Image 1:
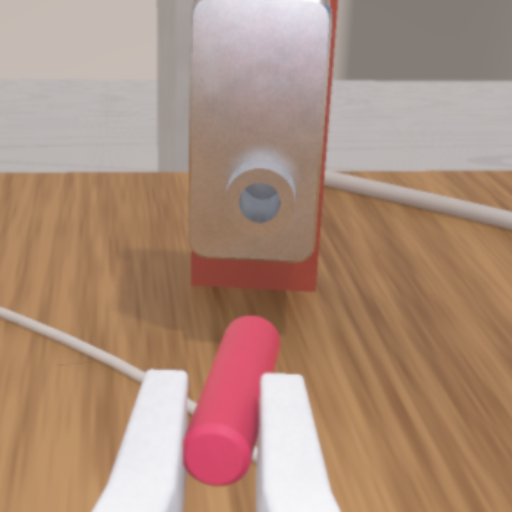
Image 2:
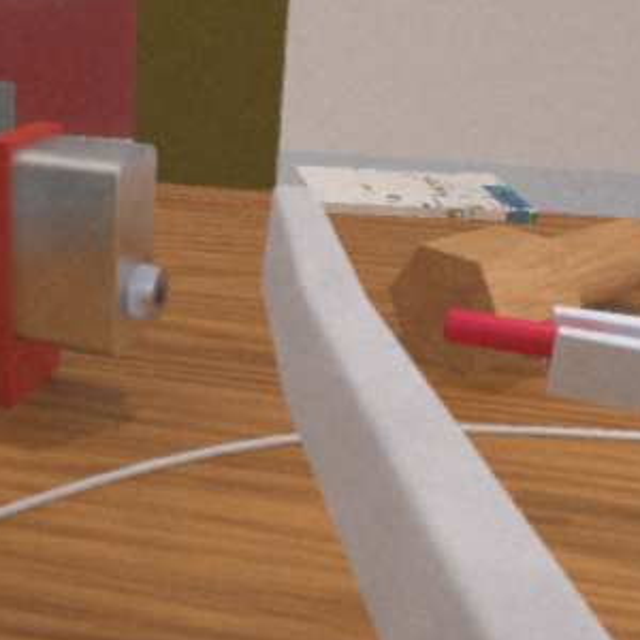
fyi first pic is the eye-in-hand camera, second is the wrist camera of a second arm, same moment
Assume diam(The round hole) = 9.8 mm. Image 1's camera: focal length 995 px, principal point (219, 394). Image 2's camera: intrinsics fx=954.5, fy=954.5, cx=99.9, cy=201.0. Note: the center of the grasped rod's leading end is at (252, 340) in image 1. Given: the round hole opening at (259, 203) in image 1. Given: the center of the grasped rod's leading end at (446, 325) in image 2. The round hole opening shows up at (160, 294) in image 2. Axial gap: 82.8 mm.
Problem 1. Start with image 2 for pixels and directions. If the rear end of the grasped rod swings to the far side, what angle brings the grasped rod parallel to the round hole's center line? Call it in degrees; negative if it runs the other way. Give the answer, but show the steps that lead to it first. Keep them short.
If it were straight, the grasped rod would be seen about 88° from end-on
It's seen about 83° from end-on
Its rear end leans 88 - 83 = 5° to the near side, so its tip points to the far side
=> 5
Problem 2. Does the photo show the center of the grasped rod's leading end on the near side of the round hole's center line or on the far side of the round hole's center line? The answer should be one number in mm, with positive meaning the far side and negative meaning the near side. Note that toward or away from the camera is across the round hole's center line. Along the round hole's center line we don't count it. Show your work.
Image 2: tip at (446, 325), round hole at (160, 294)
Image 1: tip at (252, 340), round hole at (259, 203)
Let g be the gap along the axis, d the offset away from image 2's camera, and s the offset downward in image 2
s ≈ -4.6 mm
In image 2 it looks 78.8 mm out along the axis: 0.95 g + 0.31 d = 78.8
In image 1 it looks 1.6 mm across the axis (right is positive): 0.96 d - 0.29 s = 1.6
Solving: g = 82.9 mm, d = 0.3 mm
=> 0.3
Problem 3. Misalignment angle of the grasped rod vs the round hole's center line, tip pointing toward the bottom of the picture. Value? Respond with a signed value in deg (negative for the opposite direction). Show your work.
Tip at (446, 325)
20 mm back along its center line: (524, 337)
If it were straight, that would be at (524, 337)
The difference has a component of 0.7 px toward the top of the picture
At about 3.76 px/mm, that's 0.7 / 3.76 = 0.2 mm
Its rear end leans asin(0.2 / 20) = 1° that way, so its tip points toward the bottom of the picture
=> 1
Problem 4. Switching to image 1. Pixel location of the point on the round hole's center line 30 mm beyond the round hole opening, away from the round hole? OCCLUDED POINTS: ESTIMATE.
(254, 248)
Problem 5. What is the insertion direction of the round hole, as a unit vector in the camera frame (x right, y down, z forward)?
[0.07, -0.48, 0.87]
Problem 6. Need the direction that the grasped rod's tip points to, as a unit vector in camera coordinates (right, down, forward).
[0.15, -0.44, 0.89]
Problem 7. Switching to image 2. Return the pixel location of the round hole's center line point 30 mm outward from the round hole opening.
(255, 310)
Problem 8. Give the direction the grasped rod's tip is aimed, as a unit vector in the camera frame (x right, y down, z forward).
[-0.88, -0.10, 0.46]
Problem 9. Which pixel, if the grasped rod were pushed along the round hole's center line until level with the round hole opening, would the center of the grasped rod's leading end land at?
(163, 279)
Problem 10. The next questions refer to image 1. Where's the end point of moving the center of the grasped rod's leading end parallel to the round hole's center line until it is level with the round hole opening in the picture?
(268, 185)
